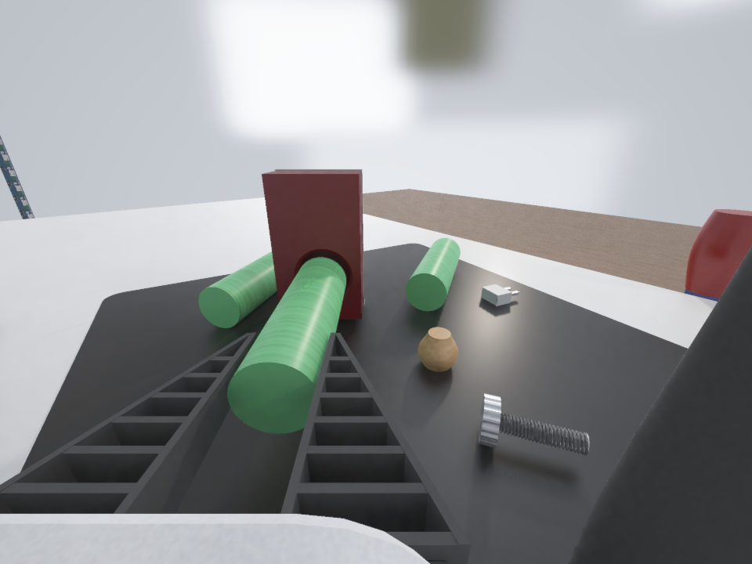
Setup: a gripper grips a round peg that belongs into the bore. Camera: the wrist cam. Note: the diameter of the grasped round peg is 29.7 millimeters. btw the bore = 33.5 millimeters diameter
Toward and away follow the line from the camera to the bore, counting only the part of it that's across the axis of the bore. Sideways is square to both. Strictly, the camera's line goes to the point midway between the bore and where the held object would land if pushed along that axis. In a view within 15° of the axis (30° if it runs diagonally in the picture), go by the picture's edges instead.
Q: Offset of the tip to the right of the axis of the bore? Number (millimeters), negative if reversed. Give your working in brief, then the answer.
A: Tip at (322, 280), bore at (323, 277)
Gap along the axis ≈ 5.4 mm
Pushed straight in, it lands at (323, 276)
Its miss has a component of 0.0 px to the right
Scale that way ≈ 1.6 px/mm
Offset = 0.0 / 1.6 = 0.0 mm
So: 0.0
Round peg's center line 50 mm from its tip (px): (305, 321)
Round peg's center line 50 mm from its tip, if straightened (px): (305, 321)
